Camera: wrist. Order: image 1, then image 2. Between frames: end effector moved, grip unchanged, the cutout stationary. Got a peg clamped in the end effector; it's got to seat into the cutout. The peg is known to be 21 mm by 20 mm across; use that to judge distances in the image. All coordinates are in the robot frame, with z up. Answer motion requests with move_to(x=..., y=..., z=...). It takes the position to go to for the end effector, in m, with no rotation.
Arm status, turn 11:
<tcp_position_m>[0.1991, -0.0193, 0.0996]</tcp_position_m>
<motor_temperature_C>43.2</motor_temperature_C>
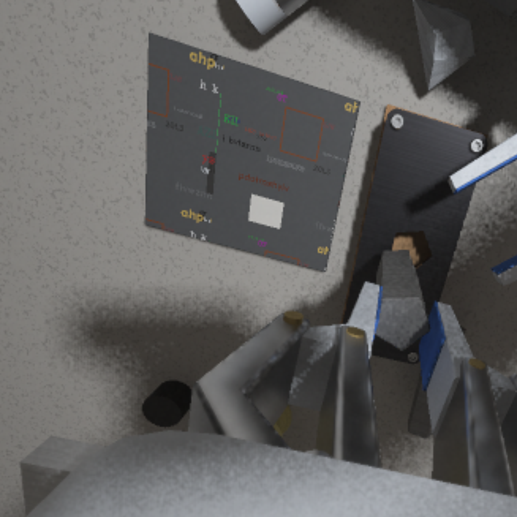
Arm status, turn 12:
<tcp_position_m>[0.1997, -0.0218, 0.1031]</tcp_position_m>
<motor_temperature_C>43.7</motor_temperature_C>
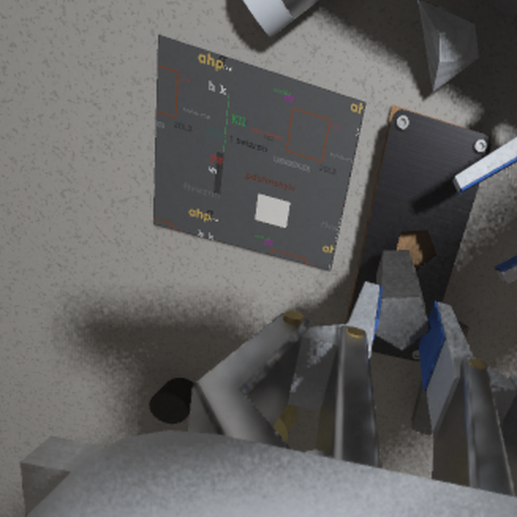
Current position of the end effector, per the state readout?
[0.1997, -0.0218, 0.1031]
